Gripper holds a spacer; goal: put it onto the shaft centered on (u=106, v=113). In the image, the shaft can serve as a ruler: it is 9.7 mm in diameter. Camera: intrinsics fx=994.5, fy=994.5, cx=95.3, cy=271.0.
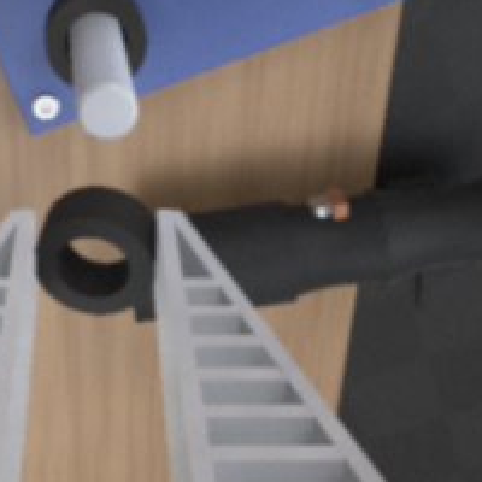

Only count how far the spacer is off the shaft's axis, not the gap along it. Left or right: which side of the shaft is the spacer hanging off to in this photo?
left
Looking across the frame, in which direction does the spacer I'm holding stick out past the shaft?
To the left.
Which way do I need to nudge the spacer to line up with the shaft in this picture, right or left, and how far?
Right, 3 mm
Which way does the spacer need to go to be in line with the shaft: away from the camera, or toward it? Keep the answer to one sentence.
It needs to go toward the camera.
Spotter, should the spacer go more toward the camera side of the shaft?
Yes
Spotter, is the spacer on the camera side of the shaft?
No
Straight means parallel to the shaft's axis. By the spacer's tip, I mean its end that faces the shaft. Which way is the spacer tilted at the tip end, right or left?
Right
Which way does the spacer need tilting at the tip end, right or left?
Left
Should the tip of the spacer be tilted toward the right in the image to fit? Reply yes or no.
no
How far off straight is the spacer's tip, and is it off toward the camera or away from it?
6°, toward the camera
